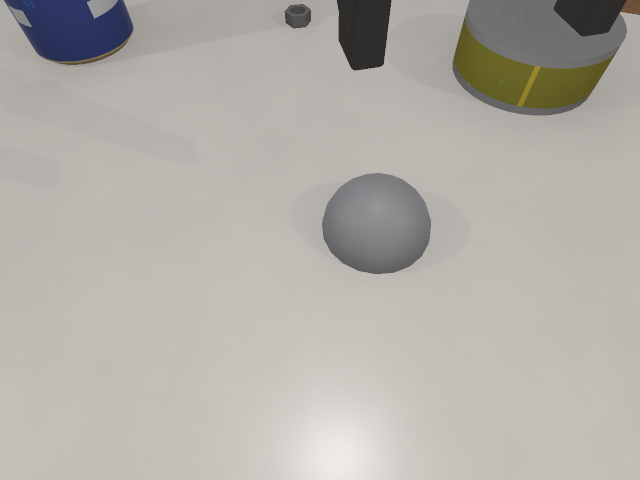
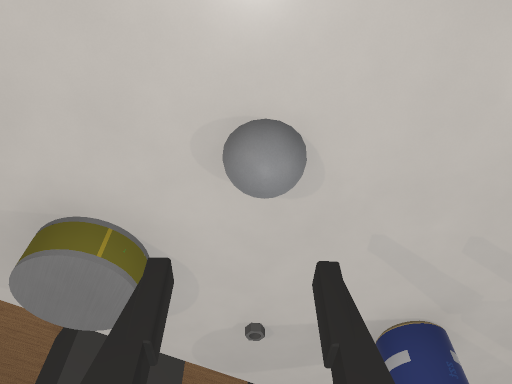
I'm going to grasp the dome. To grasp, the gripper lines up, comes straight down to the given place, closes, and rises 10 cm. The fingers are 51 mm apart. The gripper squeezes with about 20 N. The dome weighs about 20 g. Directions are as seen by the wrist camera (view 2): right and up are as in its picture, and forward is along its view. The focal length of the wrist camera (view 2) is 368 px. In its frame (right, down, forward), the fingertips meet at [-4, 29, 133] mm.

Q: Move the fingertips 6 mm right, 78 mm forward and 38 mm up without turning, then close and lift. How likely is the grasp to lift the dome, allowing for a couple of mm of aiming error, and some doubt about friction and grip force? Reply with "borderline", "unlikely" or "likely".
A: unlikely
